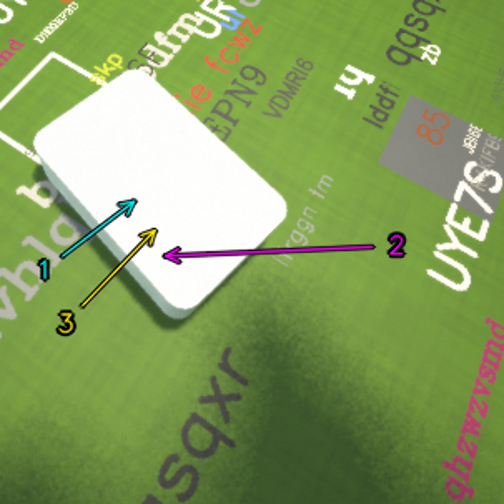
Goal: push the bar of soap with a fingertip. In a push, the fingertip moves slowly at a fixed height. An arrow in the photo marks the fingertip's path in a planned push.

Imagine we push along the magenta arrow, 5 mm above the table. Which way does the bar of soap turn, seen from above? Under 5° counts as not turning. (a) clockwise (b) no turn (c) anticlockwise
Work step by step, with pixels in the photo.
The push goes from (372, 246) to (165, 255).
In the photo, it goes mostly left.
The center of mass is at (155, 186). Projected to the push's height, it's at (154, 194).
The push's line passes below the center of mass.
Pushing left, below the center of mass, turns it clockwise.
Answer: a
